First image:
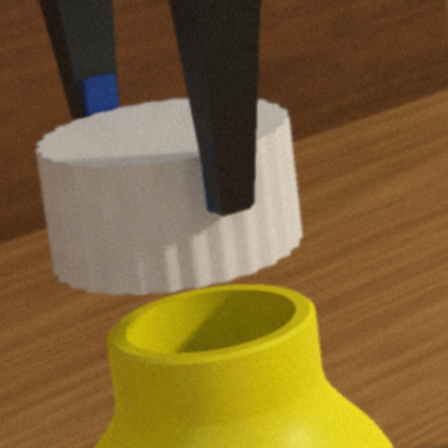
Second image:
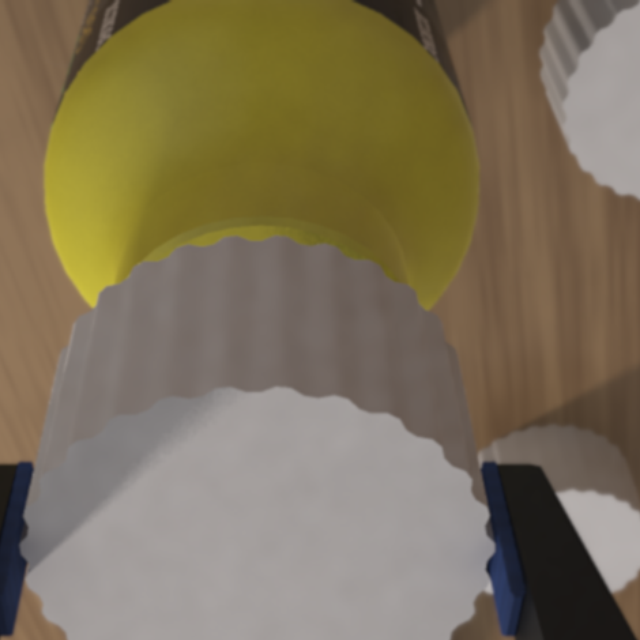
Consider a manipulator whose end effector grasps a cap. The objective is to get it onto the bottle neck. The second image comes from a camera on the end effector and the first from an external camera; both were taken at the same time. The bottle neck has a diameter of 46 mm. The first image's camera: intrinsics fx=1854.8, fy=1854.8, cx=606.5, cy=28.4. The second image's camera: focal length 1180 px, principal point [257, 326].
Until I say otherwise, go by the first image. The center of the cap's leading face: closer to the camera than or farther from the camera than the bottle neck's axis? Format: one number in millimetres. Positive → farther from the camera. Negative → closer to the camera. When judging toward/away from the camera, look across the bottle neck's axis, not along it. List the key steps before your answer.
The first image: leading end at [179, 250], bottle neck at [211, 319]
The second image: leading end at [258, 405], bottle neck at [261, 352]
Let g be the gap along the axis, d the offset away from the first image's camera, and s the offset to the right in the first image
s ≈ -4.9 mm
In the first image it looks 16.2 mm out along the axis: 0.94 g + 0.34 d = 16.2
In the second image it looks -0.4 mm across the axis (right is positive): 0.91 d - 0.42 s = -0.4
Solving: g = 18.2 mm, d = -2.7 mm
Final answer: -2.7
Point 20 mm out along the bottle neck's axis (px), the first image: [200, 235]
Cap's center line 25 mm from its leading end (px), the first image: [165, 141]
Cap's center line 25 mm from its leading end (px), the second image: [257, 548]
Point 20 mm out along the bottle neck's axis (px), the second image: [261, 445]
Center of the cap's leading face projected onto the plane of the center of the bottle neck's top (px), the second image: [259, 321]
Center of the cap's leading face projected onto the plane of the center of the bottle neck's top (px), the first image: [189, 327]
